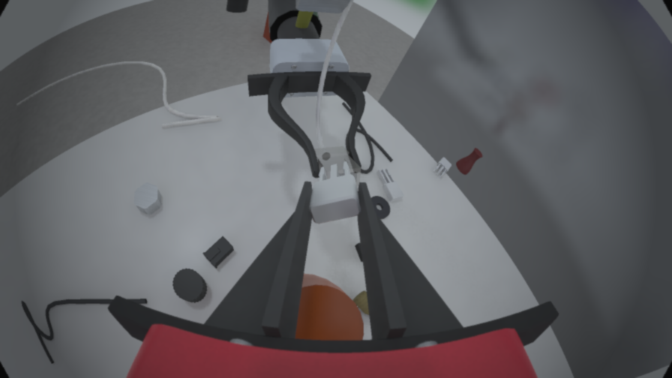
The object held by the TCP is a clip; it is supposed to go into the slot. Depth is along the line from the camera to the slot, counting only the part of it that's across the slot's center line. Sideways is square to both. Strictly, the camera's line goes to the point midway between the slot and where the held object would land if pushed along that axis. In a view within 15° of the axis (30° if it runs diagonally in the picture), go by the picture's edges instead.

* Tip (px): (335,170)
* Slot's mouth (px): (344,179)
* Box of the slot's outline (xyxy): [330, 171, 357, 186]
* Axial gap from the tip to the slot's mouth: 8.1 mm
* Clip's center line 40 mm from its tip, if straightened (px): (363,207)
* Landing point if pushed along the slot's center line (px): (331,164)

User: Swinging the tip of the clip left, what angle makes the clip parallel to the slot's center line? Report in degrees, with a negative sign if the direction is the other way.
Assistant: 13.1

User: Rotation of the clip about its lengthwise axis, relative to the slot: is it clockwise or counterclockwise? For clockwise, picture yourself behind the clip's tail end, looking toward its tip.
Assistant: Counterclockwise

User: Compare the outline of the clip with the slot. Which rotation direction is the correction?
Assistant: Clockwise

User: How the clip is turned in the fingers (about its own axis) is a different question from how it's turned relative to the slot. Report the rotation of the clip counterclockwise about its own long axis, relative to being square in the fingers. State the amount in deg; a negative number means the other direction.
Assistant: 15.4

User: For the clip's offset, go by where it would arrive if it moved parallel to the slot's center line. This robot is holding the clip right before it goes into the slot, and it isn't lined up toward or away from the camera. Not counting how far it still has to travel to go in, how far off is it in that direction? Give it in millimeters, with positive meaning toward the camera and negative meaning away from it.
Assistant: +14.2 mm

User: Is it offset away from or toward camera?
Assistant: Toward

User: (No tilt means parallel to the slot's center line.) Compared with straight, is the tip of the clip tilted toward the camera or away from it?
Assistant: The tip is tilted 13.6° away from the camera.
